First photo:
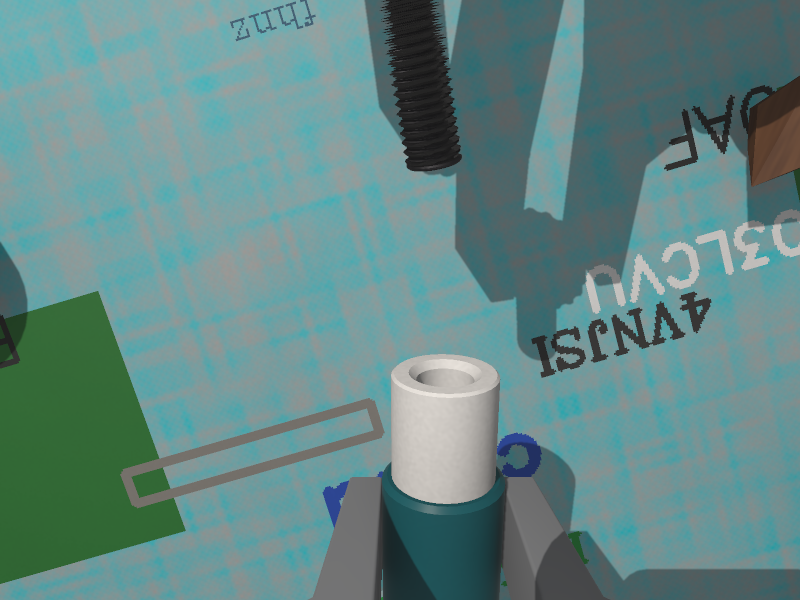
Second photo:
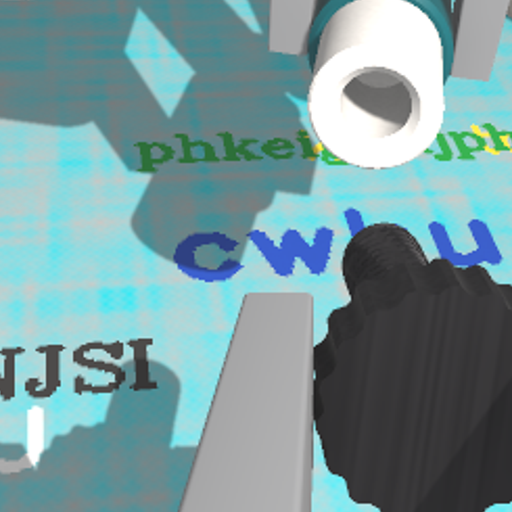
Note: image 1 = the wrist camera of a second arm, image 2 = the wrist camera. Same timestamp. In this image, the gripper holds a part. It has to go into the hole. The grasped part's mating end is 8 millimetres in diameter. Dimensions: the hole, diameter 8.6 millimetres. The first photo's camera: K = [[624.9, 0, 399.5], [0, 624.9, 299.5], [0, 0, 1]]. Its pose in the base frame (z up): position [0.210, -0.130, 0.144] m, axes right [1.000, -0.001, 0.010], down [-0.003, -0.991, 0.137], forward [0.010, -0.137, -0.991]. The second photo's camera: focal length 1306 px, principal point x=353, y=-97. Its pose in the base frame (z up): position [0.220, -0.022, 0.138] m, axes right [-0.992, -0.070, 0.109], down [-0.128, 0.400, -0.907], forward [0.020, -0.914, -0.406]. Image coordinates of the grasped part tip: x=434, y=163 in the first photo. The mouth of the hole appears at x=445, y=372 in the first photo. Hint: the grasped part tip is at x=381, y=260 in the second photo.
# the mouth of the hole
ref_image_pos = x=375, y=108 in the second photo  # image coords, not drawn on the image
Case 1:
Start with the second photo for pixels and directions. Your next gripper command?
Swing the part's back end 10.8° left and 9.2° to the far side, pivoting on its tip. Shift the part 0.19 cm left and 0.17 cm to the near side. Then guide it straight in.
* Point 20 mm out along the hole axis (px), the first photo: x=448, y=238
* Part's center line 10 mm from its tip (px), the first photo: x=422, y=88
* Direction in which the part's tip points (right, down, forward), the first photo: [0.18, 0.89, 0.43]
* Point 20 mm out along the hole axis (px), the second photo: x=367, y=191
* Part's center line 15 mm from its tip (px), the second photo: x=410, y=330
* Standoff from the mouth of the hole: 3.01 cm
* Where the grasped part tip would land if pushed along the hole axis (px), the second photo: x=390, y=123
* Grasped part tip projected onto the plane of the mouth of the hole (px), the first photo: x=431, y=368

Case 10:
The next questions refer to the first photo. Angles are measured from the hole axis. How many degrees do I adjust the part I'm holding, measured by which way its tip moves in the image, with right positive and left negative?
-9.5°

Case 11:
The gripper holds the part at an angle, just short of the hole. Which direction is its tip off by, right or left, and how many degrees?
Right, 9.5 degrees
